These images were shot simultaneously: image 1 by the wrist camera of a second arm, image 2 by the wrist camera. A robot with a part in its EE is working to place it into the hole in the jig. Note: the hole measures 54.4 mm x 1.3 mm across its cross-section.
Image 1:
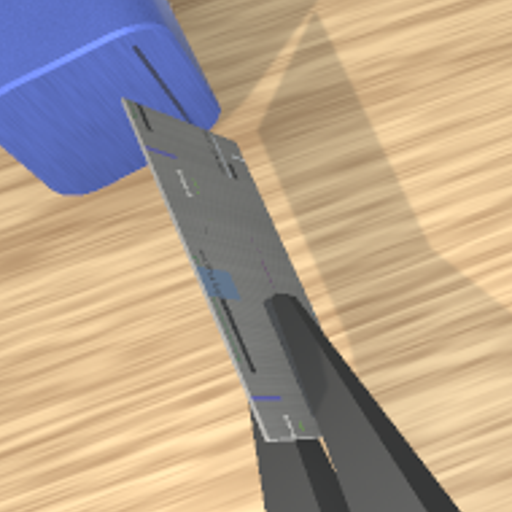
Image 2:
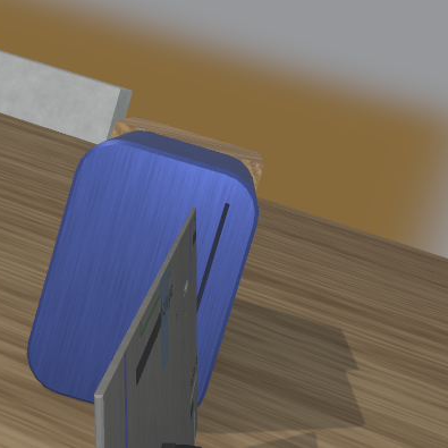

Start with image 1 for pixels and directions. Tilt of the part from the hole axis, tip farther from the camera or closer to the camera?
Closer

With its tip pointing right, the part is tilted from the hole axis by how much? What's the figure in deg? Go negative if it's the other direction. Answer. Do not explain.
2

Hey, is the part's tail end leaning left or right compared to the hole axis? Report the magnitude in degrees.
Left, 2°

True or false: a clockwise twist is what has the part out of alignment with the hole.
False

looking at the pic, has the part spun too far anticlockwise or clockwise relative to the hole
anticlockwise

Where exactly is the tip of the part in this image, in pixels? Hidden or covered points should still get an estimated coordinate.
[182, 121]

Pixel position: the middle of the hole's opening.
[167, 91]

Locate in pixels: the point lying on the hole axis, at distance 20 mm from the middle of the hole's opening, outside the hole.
[198, 155]

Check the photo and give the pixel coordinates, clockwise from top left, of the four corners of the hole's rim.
[132, 49], [138, 46], [197, 127], [192, 129]

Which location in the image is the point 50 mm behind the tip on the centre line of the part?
[260, 296]

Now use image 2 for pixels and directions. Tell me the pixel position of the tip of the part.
[195, 318]

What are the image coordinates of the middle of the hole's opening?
[197, 304]

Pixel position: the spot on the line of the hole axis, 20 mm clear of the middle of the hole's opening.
[191, 335]

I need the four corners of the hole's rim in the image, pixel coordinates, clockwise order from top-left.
[223, 206], [228, 208], [171, 399], [166, 398]

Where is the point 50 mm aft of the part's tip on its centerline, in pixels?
[161, 442]

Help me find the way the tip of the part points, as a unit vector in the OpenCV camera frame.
[0.06, -0.10, 0.99]

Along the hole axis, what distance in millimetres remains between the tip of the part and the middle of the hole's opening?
9.8 mm

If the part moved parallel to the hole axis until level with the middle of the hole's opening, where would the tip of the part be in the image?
[197, 304]

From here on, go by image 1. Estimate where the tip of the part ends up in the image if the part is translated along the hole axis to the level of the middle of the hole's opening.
[167, 90]
